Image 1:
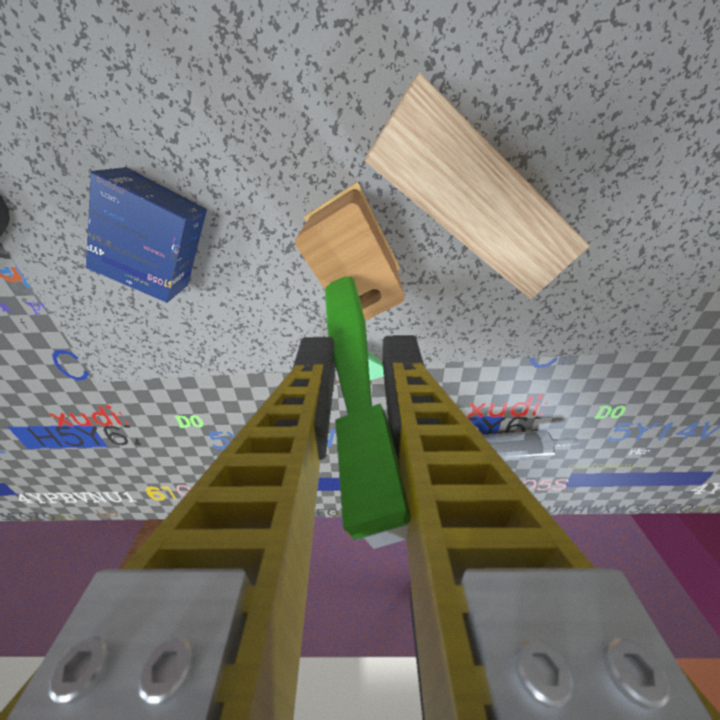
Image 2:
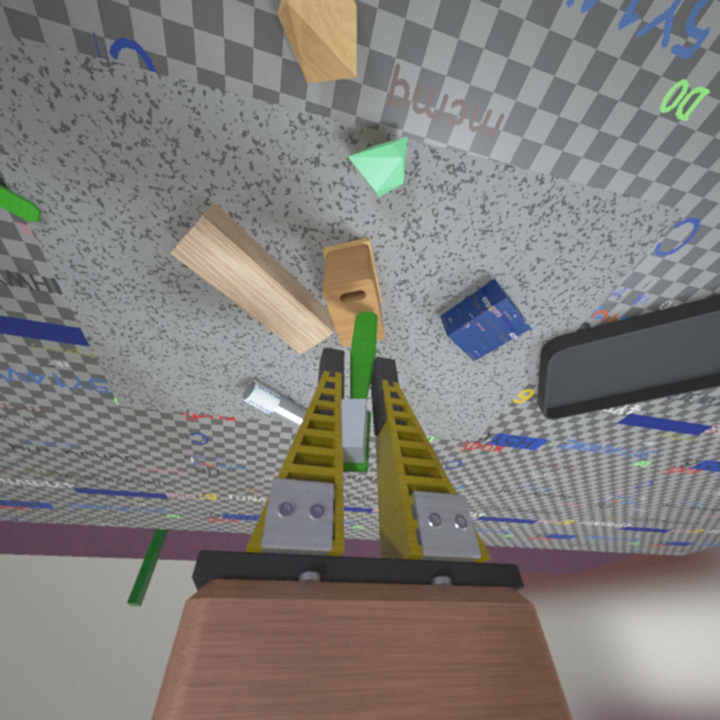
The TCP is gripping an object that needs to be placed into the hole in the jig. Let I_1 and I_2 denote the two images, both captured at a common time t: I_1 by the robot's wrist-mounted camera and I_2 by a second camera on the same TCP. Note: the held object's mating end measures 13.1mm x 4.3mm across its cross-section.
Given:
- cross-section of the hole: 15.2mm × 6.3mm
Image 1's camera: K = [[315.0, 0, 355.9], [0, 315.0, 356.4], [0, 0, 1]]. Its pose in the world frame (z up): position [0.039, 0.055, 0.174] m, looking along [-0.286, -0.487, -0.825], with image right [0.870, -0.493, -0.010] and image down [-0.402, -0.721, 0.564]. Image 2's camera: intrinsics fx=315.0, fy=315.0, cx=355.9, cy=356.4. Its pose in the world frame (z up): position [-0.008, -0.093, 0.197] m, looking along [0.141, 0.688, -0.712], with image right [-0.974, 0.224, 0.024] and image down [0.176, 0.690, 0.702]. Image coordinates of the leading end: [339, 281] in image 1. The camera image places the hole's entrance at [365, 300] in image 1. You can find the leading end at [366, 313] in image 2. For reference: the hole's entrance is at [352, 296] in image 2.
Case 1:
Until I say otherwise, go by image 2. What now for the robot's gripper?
Tilt the object's back end 6 deg right and 5 deg away from the camera, pivoting on its leading end. Roll it 8 deg counterclockwise, as seen from its back end. Shift the object 7.5 mm left and 11.8 mm toward the camera. Then push it straight in.

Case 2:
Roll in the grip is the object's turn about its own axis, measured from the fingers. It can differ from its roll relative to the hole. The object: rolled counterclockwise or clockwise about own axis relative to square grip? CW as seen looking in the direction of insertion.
counterclockwise

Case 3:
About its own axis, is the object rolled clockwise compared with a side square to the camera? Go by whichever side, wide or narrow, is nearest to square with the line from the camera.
no

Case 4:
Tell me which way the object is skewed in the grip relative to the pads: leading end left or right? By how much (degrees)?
right, 7 deg
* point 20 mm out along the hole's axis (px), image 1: [365, 322]
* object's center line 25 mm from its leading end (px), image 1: [343, 310]
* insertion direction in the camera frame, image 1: [0.01, -0.56, 0.83]
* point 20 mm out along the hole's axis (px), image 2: [353, 318]
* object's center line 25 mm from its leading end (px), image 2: [364, 339]
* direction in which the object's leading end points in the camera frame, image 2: [0.08, -0.64, 0.76]
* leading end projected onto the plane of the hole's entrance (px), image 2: [366, 312]
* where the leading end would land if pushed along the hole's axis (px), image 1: [339, 281]
